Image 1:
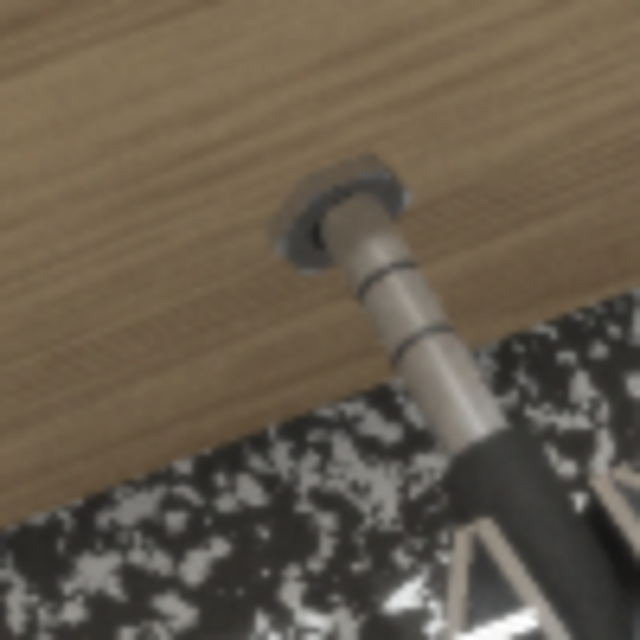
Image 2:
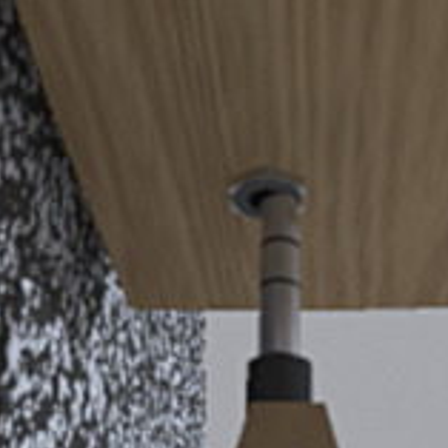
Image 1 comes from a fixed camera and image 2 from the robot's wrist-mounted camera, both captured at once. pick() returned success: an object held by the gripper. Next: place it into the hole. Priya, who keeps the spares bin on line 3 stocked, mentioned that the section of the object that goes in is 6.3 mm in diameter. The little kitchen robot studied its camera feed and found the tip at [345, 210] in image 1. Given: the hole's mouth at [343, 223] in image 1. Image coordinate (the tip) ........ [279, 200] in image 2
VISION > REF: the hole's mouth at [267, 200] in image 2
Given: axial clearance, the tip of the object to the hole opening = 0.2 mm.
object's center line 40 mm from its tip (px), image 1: [538, 549]
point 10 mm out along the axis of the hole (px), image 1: [390, 306]
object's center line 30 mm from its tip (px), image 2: [279, 365]
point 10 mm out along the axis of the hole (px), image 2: [266, 250]
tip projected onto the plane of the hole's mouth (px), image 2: [280, 199]
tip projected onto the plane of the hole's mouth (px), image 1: [344, 208]
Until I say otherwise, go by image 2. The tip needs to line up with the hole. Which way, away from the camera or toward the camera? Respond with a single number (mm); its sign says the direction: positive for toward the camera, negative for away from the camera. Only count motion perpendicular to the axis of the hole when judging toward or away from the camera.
0
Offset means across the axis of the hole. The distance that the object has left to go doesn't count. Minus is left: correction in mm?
-2 mm
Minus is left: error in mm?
2 mm
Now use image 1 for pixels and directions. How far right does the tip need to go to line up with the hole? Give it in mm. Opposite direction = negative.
-1
